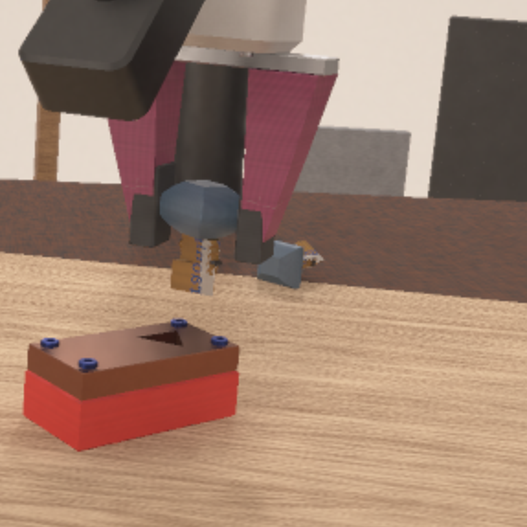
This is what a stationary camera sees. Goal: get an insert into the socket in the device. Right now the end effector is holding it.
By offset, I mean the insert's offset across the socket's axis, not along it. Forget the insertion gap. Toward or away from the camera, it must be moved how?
Toward the camera
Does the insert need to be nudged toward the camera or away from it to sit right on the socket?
Toward it
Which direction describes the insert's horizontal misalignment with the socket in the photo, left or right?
Right
